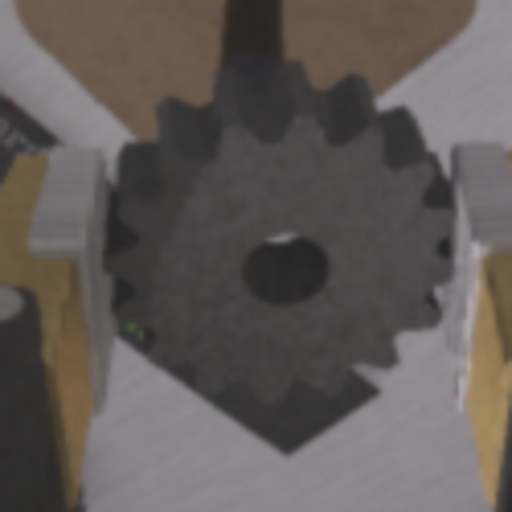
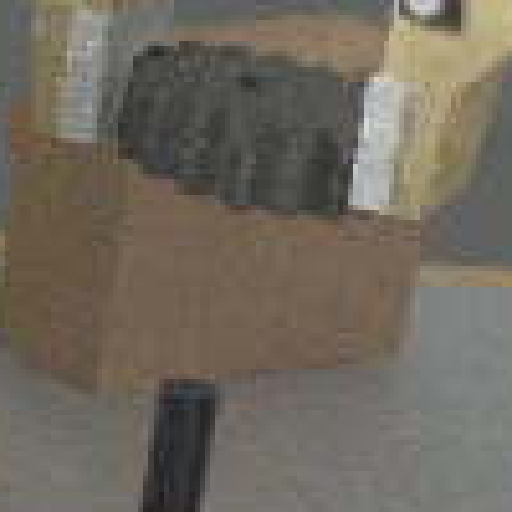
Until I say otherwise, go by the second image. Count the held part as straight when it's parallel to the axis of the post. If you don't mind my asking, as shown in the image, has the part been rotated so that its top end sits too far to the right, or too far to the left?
Its top end sits 5° too far to the right.

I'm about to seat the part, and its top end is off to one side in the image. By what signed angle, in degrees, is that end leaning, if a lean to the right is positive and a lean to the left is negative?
5°

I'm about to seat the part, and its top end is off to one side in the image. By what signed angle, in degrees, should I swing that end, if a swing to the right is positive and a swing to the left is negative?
-5°

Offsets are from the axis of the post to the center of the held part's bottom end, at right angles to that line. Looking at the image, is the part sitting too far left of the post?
No

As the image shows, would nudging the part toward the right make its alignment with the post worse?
Yes
